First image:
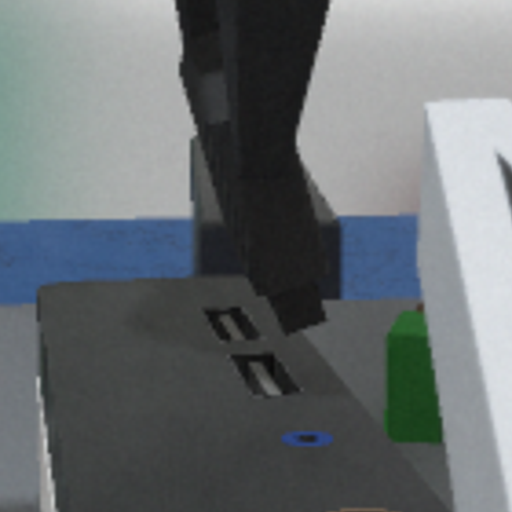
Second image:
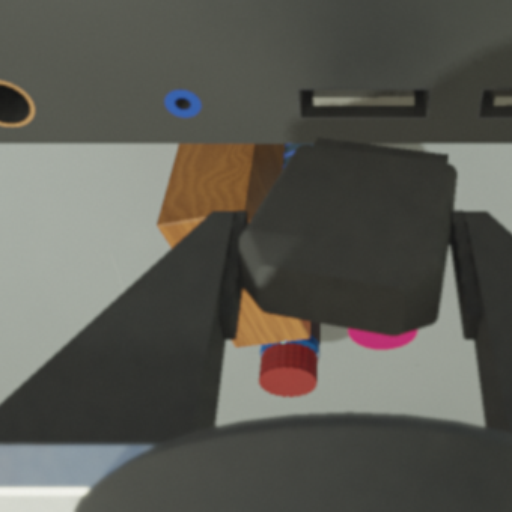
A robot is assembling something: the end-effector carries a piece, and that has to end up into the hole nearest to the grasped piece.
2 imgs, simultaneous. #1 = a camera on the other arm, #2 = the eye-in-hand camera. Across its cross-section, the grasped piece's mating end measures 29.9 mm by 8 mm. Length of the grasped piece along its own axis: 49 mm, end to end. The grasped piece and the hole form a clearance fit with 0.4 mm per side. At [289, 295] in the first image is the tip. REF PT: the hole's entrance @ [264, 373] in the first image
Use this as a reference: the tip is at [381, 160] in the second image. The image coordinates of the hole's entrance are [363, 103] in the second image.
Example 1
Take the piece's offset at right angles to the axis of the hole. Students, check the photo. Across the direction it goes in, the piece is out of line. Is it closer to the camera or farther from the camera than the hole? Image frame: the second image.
Farther
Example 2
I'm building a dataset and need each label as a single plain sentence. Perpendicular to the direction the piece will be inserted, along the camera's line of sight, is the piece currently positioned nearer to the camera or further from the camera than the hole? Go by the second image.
It is positioned further from the camera.
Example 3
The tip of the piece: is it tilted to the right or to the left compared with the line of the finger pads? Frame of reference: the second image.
Right
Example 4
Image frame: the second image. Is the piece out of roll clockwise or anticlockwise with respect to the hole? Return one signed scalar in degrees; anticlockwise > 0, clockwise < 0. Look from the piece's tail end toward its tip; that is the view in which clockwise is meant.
0
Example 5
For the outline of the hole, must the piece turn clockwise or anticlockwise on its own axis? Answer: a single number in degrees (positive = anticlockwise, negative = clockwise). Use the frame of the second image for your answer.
0
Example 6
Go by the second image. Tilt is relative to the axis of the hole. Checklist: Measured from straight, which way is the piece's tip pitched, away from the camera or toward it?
The tip is pitched 17° away from the camera.
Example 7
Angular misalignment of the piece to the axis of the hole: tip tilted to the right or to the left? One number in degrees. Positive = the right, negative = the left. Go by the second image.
12
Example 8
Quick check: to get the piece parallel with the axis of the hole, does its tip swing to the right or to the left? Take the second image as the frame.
Left
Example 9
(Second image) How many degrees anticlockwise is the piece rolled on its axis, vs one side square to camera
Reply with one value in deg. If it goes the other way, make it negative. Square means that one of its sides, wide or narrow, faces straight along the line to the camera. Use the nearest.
15
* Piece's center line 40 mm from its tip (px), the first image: [233, 99]
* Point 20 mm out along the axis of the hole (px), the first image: [263, 267]
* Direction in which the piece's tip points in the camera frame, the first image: [0.28, 0.86, 0.42]
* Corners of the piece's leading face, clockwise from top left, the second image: [317, 137], [449, 153], [446, 185], [317, 167]
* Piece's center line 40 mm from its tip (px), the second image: [341, 267]
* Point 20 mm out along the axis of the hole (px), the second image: [365, 163]
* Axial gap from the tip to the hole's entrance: 13.8 mm
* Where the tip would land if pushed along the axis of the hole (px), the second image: [379, 120]
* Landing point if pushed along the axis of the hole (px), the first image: [289, 367]
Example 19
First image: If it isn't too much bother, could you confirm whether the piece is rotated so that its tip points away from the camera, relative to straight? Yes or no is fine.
Yes
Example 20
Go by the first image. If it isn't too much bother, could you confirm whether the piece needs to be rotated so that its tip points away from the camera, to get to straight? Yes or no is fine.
No
